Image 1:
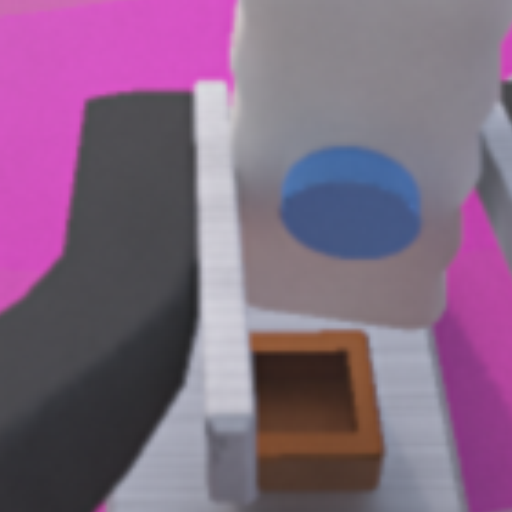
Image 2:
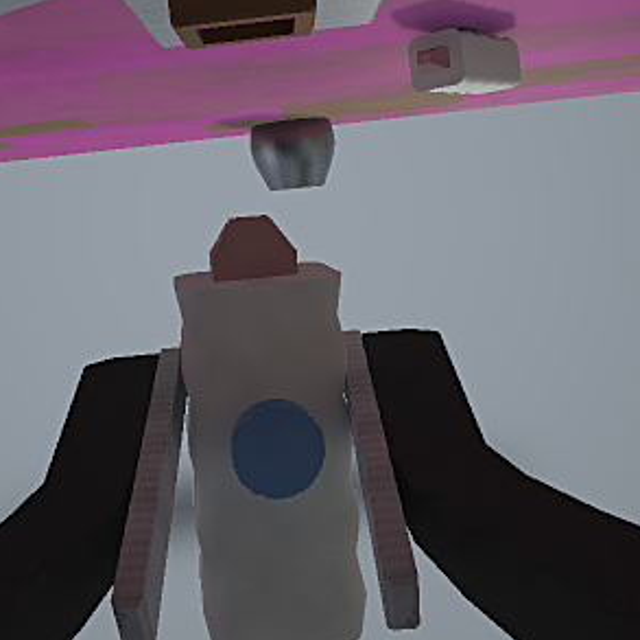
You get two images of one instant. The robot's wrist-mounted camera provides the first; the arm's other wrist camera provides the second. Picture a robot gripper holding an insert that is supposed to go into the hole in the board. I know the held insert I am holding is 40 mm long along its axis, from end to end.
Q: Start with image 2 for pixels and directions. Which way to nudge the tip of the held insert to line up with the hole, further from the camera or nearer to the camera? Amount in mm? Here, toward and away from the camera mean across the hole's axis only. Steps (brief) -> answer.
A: Image 2: tip at x=248, y=217, hole at x=246, y=31
Image 1: tip at x=329, y=268, hole at x=300, y=390
Let g be the gap along the axis, d the offset away from image 2's camera, and s the offset to the right in image 2
s ≈ -1.7 mm
In image 2 it looks 17.3 mm out along the axis: 0.98 g + 0.21 d = 17.3
In image 1 it looks 8.6 mm out along the axis: 0.41 g + 0.9 d - 0.12 s = 8.6
Solving: g = 17.3 mm, d = 1.4 mm
Answer: nearer, 1.4 mm
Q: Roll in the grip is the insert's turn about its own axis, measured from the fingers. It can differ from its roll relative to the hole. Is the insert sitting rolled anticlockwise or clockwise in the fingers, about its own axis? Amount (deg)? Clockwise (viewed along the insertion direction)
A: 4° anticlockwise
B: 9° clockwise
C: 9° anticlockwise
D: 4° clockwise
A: B
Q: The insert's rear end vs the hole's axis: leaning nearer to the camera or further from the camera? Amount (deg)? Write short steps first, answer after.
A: If it were straight, the insert would be seen about 91° from end-on
It's seen about 93° from end-on
Its rear end leans 93 - 91 = 2° further from the camera, so its tip points nearer to the camera
Answer: further, 2°
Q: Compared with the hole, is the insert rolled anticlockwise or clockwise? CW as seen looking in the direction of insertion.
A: clockwise
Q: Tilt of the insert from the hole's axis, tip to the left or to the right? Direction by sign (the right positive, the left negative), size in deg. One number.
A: 1
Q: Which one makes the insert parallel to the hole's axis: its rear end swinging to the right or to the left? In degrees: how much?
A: right, 1°
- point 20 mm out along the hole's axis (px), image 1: x=309, y=267
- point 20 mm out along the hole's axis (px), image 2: x=269, y=242
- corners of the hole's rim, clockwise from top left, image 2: x=195, y=29, x=294, y=17, x=294, y=33, x=203, y=44
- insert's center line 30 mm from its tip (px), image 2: x=273, y=518
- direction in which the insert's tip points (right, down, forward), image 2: [-0.08, -1.00, -0.05]
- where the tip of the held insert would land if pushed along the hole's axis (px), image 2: x=229, y=37
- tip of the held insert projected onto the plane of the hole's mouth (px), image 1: x=319, y=374
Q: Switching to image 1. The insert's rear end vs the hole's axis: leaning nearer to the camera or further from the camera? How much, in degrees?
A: further, 1°
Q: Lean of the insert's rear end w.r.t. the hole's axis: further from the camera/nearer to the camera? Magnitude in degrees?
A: further, 1°
